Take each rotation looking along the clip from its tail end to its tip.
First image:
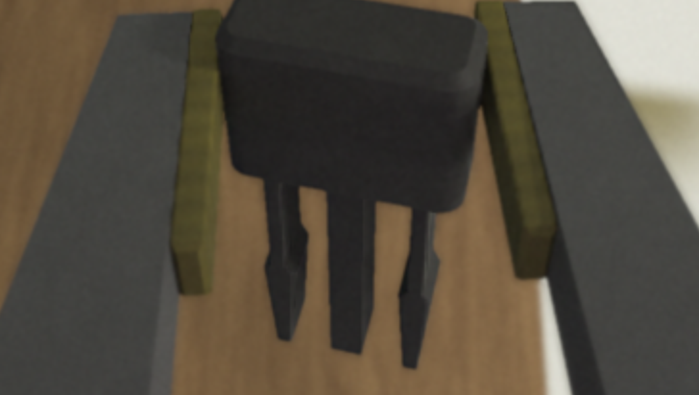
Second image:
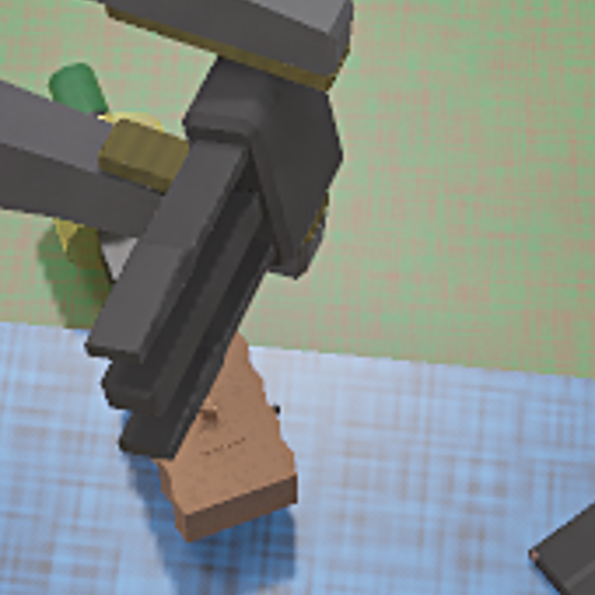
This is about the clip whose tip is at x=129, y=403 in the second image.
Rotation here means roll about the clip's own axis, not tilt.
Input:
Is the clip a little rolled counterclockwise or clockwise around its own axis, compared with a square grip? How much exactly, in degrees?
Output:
clockwise, 17 deg
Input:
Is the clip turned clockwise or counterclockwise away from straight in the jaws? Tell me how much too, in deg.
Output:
clockwise, 17 deg
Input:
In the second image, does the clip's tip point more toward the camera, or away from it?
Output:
toward
